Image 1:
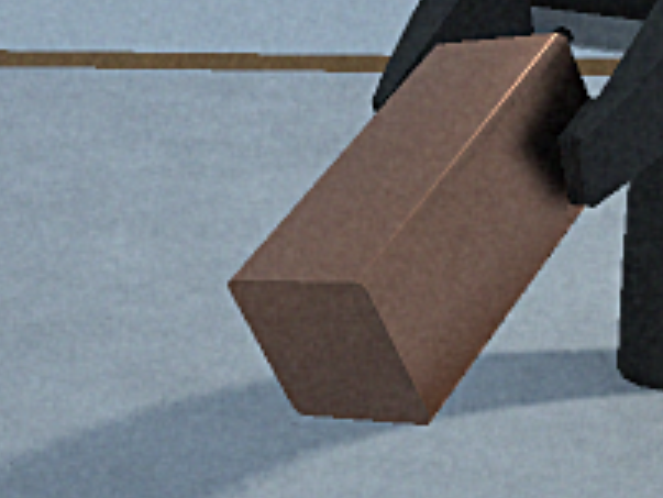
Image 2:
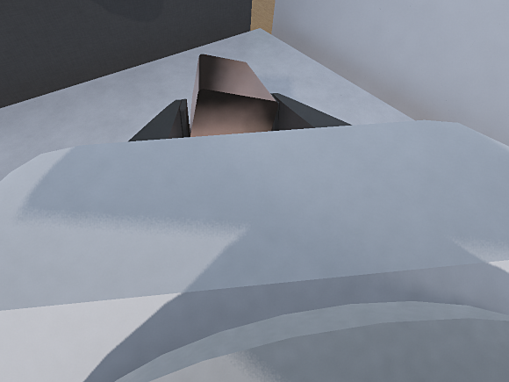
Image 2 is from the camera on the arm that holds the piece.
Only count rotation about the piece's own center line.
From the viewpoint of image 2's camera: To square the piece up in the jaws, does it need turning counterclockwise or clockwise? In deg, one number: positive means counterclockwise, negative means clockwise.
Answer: +14
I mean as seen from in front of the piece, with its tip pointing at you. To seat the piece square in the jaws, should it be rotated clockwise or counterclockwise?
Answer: Clockwise
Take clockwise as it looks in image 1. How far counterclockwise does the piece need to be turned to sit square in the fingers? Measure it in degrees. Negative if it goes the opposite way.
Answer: -14
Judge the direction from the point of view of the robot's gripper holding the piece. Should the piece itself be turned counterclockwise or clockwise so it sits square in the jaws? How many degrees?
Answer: 14° counterclockwise
